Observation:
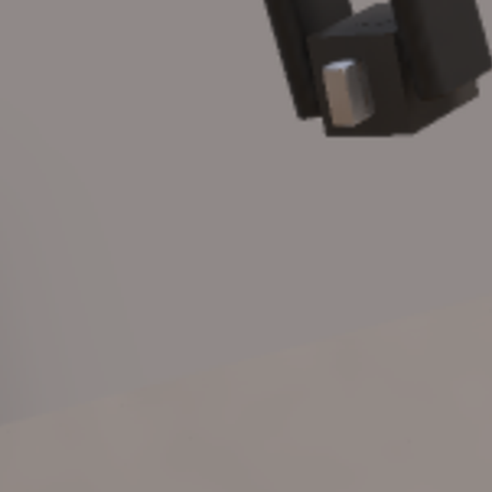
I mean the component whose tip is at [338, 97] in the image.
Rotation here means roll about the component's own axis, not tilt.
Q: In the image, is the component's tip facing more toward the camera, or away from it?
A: toward
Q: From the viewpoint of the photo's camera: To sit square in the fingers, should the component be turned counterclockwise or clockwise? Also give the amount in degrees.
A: 6.0° counterclockwise
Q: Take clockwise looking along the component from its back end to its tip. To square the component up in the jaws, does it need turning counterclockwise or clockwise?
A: clockwise
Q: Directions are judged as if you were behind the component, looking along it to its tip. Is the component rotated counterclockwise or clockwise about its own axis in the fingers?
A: counterclockwise
